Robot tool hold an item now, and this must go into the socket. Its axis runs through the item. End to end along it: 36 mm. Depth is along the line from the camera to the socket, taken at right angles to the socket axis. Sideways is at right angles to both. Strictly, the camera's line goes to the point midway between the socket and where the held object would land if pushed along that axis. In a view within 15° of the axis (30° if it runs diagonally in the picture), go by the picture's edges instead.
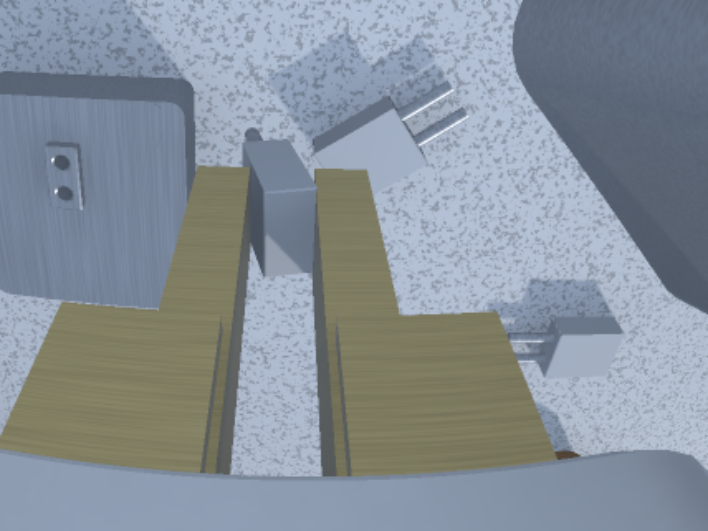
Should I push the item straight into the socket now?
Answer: Not yet. Swing the item's rear end 12° left and 6° to the far side, pivoting on its tip. Move the item 36 mm left and 26 mm to the far side. Then slide it straight in.
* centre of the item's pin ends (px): (251, 151)
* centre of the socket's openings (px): (62, 179)
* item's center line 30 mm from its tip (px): (282, 218)
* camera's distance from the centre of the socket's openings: 16.5 cm
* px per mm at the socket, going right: 4.3
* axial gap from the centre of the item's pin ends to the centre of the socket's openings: 2 mm
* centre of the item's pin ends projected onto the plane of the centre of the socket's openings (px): (252, 147)
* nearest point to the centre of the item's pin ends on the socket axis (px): (60, 182)
